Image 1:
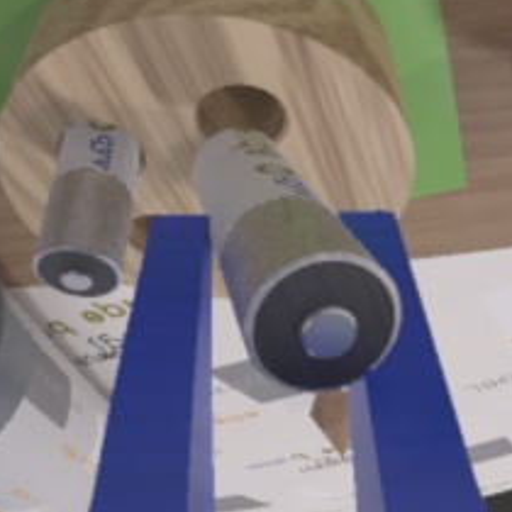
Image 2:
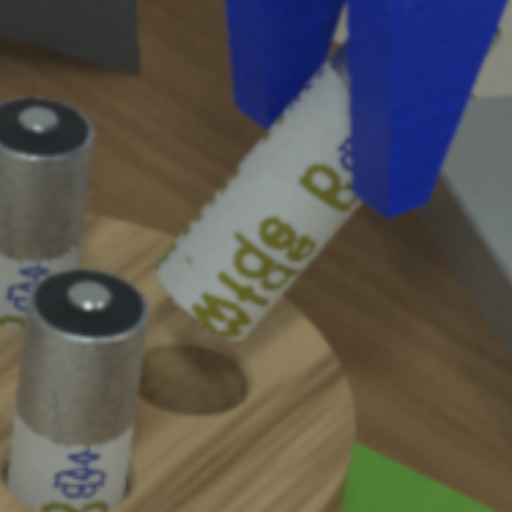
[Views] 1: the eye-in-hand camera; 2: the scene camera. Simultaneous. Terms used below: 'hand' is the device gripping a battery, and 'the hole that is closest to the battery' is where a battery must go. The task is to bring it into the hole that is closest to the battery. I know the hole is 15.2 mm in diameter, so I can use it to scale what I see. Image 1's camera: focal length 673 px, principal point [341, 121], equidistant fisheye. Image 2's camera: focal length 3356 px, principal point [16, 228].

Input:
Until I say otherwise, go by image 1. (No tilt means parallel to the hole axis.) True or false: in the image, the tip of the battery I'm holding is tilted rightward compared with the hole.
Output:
False
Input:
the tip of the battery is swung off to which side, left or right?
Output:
left
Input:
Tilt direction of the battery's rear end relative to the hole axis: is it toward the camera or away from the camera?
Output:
Toward
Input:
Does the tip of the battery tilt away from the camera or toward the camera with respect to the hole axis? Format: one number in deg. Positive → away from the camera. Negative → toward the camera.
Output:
33.0
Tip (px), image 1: [238, 172]
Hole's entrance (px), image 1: [240, 121]
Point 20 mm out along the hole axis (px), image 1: [237, 217]
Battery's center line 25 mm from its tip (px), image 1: [269, 229]
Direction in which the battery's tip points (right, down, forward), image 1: [-0.29, -0.20, 0.93]
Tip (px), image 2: [198, 303]
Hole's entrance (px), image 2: [188, 375]
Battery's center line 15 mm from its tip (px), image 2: [274, 213]
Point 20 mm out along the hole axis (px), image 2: [207, 244]
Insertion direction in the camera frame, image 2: [-0.09, 0.82, 0.56]
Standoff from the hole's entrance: 11.1 mm
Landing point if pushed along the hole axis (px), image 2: [187, 375]
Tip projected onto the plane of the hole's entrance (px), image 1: [239, 122]
